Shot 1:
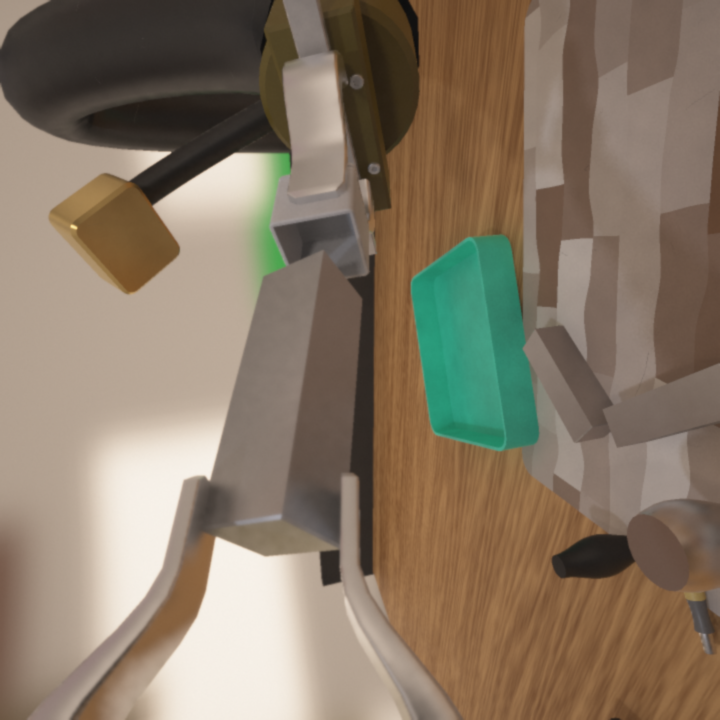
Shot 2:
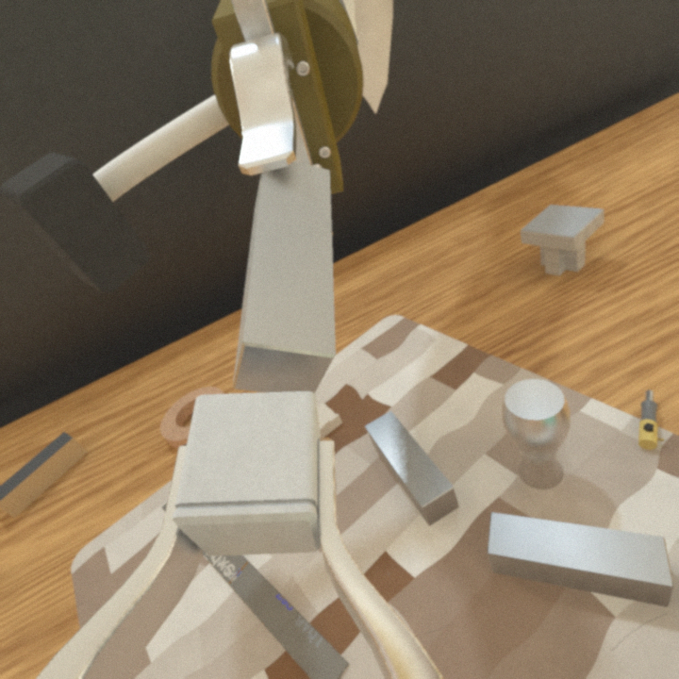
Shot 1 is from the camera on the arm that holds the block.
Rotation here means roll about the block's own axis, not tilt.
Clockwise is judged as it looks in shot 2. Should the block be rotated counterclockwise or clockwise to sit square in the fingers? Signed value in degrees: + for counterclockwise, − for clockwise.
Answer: 29.8

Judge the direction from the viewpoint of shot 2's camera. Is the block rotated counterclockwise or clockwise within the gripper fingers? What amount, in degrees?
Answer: clockwise, 29.8 degrees

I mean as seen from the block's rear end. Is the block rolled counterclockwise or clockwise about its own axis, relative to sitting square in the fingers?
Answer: counterclockwise

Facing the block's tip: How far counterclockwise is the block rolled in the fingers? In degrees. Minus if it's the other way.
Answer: -29.8

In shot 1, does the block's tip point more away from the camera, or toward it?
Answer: away
